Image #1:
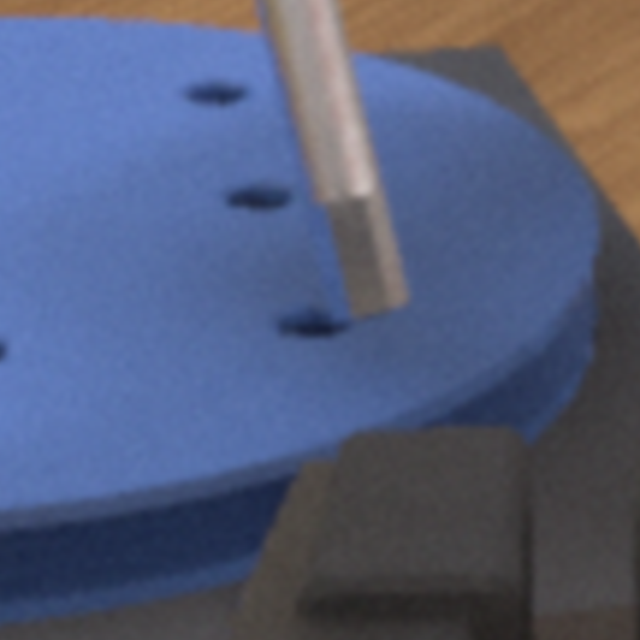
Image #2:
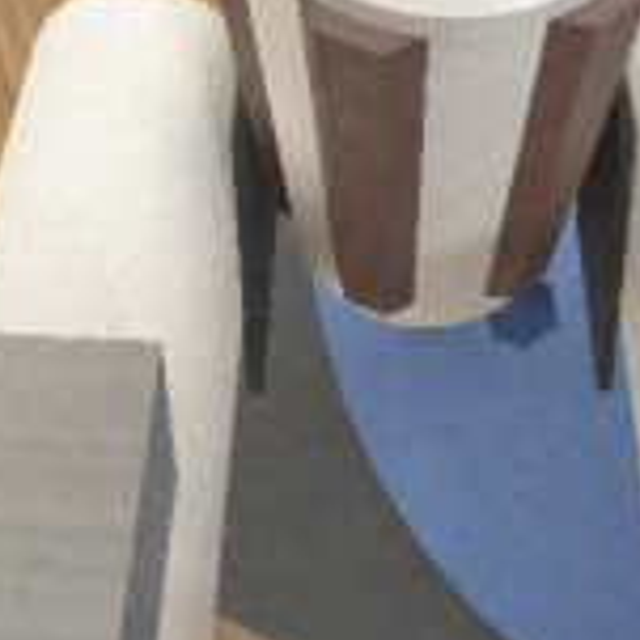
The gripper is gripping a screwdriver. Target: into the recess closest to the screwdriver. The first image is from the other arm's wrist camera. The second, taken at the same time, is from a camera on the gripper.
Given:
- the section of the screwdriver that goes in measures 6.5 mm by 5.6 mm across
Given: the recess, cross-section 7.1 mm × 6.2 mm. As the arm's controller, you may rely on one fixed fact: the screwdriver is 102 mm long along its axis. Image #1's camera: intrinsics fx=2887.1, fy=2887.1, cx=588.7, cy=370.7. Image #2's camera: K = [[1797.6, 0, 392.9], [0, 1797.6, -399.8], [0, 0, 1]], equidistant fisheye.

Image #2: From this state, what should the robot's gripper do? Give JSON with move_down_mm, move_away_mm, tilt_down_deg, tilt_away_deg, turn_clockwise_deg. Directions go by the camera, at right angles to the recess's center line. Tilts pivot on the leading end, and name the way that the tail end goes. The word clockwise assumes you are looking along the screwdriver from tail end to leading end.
{"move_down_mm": -4.2, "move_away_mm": -7.0, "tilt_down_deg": 11, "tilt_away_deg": 18, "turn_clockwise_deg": 24}
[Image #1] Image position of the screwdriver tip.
(371, 315)
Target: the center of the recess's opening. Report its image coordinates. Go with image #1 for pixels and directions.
(313, 319)
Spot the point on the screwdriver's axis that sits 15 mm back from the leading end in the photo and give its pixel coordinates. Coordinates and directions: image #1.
(328, 136)
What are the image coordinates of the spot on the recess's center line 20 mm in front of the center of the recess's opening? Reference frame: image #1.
(308, 94)
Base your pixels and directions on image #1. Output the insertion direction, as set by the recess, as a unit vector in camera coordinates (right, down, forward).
[-0.02, 0.91, 0.42]
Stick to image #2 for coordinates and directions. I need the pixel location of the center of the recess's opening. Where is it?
(519, 309)
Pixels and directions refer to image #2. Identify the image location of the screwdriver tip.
(418, 314)
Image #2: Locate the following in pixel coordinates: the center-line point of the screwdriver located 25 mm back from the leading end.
(422, 251)
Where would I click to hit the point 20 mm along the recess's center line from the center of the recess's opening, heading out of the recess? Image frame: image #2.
(441, 269)
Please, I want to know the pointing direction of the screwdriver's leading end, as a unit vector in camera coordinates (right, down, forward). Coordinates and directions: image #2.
[0.00, 0.55, 0.83]
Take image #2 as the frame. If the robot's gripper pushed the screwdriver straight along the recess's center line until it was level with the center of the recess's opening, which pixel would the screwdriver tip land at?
(430, 320)
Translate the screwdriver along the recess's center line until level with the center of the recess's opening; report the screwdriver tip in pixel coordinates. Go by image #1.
(372, 350)
